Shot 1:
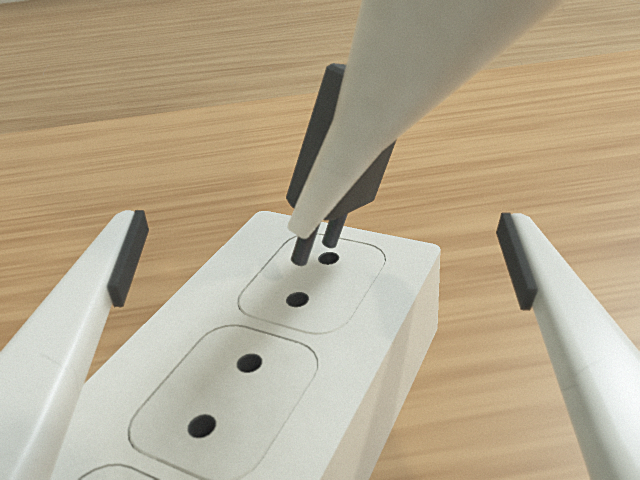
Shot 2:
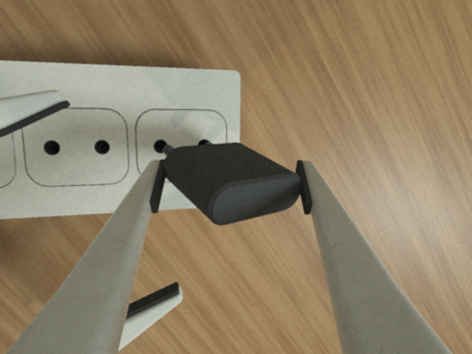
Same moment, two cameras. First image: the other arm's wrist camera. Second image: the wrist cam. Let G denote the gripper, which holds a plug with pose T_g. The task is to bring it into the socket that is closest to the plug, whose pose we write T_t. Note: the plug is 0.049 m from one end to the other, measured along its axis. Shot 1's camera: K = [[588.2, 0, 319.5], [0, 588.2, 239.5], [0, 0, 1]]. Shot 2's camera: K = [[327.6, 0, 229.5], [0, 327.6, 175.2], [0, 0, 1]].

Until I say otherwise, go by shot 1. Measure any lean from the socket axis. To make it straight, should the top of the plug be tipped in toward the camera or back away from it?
It should be tipped 11.0 degrees in toward the camera.
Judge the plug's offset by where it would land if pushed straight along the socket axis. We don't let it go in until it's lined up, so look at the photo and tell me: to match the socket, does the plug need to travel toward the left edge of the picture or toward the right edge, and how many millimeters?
Toward the left edge, 1 mm
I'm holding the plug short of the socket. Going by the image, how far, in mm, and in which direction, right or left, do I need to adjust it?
1 mm, left
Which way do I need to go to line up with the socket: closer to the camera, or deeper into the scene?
Closer to the camera.
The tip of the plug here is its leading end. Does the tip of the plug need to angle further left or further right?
Further right
